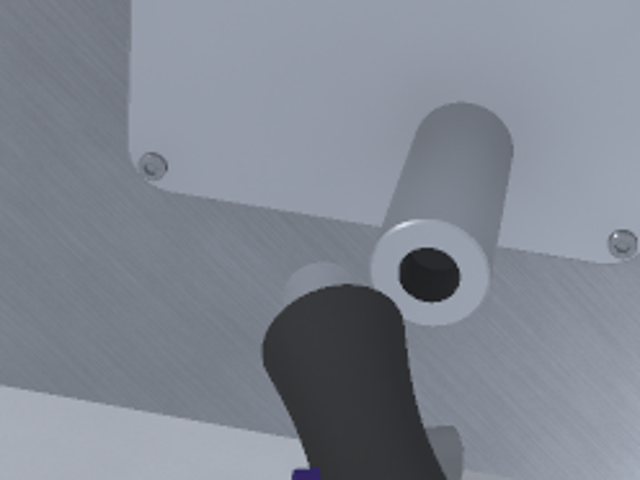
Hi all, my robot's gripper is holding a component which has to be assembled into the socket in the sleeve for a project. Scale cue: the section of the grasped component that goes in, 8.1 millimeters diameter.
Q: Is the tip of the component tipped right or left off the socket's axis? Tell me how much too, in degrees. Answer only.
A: left, 25.2 degrees
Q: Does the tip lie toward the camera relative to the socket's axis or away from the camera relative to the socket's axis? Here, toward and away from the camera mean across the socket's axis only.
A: toward
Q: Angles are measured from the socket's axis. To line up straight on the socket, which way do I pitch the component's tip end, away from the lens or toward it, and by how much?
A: Away from the lens, 1.9°
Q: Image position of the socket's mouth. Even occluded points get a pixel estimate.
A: (429, 275)
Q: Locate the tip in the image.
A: (317, 289)
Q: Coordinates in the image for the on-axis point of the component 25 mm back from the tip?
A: (368, 453)
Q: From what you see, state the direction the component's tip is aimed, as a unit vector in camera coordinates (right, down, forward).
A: [-0.27, -0.48, 0.83]
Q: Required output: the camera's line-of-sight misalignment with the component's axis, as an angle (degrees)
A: 40.8 degrees
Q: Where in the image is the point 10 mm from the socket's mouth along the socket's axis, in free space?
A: (418, 314)
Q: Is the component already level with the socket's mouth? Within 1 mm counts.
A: no
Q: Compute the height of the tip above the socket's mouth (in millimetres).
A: 29.8 mm
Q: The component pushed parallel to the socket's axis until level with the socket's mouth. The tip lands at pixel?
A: (366, 175)
